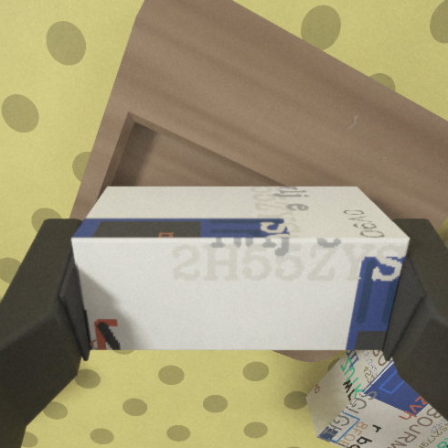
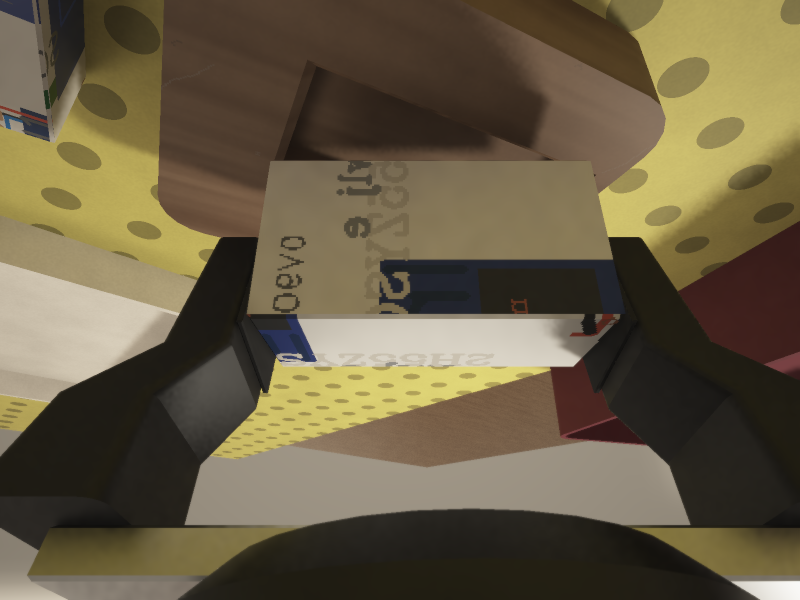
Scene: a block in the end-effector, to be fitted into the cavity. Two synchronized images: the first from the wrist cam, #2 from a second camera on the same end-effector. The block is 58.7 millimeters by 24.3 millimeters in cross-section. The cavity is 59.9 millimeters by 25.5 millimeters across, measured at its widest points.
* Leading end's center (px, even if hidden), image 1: (230, 233)
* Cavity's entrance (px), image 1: (223, 218)
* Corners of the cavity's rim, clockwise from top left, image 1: (133, 123), (345, 222), (296, 295), (99, 214)
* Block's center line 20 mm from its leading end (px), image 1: (235, 270)
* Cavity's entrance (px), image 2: (433, 173)
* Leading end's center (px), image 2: (427, 200)
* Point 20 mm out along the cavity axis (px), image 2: (436, 250)
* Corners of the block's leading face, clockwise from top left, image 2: (274, 160), (586, 160), (550, 232), (298, 232)
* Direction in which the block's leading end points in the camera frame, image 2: [0.00, -0.90, 0.44]
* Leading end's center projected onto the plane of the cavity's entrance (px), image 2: (426, 170)
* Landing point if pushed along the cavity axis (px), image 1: (229, 220)
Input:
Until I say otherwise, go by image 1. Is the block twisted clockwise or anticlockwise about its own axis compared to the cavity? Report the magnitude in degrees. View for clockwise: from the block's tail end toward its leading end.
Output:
Anticlockwise, 25 degrees
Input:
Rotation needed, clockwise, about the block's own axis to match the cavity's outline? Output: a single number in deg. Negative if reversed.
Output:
25
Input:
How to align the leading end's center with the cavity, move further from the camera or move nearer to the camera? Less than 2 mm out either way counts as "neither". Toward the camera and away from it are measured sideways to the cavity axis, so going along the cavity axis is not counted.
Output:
neither
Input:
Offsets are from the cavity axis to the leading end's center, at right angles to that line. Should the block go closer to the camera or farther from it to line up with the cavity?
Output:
Closer
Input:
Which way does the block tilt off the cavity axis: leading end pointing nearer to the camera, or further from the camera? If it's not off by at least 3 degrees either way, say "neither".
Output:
neither
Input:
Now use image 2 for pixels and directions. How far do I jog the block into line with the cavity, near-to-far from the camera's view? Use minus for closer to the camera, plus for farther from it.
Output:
+1 mm
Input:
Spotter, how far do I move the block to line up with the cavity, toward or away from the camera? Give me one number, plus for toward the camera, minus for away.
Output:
-1 mm
